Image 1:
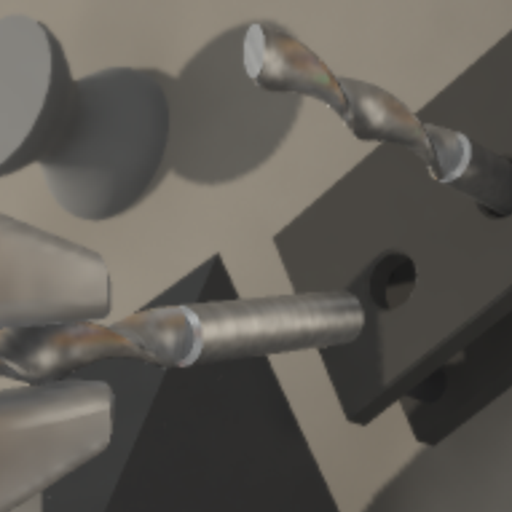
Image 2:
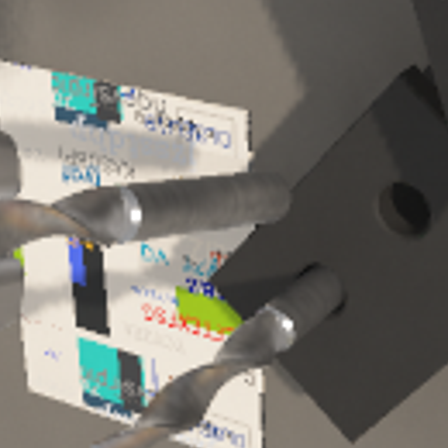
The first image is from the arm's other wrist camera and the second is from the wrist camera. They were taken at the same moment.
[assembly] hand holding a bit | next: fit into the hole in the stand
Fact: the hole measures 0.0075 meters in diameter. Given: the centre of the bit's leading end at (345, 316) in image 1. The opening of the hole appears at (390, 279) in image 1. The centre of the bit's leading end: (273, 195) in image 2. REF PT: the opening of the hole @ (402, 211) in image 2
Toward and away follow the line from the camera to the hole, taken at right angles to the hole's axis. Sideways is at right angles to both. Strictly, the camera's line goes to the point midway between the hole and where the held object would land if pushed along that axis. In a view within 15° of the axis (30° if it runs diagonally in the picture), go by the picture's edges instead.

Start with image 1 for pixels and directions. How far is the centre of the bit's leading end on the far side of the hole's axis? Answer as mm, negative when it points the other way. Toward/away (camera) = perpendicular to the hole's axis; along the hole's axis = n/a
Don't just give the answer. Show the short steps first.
Image 1: leading end at (345, 316), hole at (390, 279)
Image 2: leading end at (273, 195), hole at (402, 211)
Let g be the gap along the axis, d the offset away from image 1's camera, and s the offset downward in image 1
s ≈ 6.1 mm
In image 1 it looks 3.1 mm out along the axis: 0.66 g + 0.75 d - 0.02 s = 3.1
In image 2 it looks 10.8 mm out along the axis: 0.61 g - 0.51 d - 0.61 s = 10.8
Solving: g = 15.8 mm, d = -9.6 mm
So: -9.6
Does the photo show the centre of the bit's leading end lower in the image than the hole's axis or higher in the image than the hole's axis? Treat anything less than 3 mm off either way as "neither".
lower
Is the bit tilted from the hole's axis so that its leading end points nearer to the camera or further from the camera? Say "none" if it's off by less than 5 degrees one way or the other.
further
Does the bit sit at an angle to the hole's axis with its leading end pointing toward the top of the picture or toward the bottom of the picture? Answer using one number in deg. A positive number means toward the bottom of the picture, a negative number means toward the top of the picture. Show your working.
Leading end at (345, 316)
30 mm back along its center line: (155, 338)
If it were straight, that would be at (156, 245)
The difference has a component of 86.2 px toward the bottom of the picture
At about 10.14 px/mm, that's 86.2 / 10.14 = 8.5 mm
Its tail end leans asin(8.5 / 30) = 16° that way, so its leading end points toward the top of the picture
So: -16
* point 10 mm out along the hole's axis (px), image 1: (340, 259)
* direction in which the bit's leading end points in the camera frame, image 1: [0.56, -0.02, 0.83]
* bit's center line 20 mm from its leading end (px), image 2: (160, 209)
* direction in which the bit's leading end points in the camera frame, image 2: [0.56, -0.02, 0.83]
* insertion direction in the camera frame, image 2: [0.50, -0.32, 0.81]
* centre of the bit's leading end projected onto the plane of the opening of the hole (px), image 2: (339, 149)
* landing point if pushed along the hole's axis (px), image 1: (426, 346)
